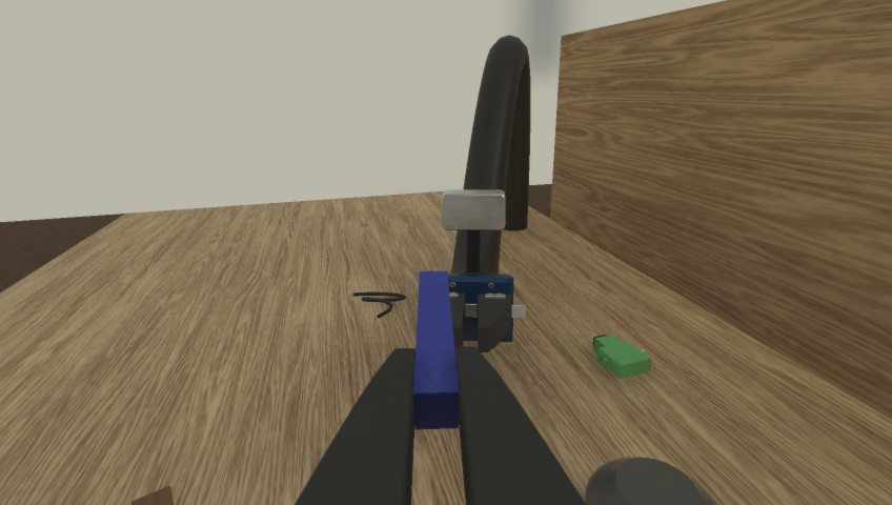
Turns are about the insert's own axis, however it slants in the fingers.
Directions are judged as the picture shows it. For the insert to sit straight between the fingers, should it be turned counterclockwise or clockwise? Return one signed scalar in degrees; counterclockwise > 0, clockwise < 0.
0
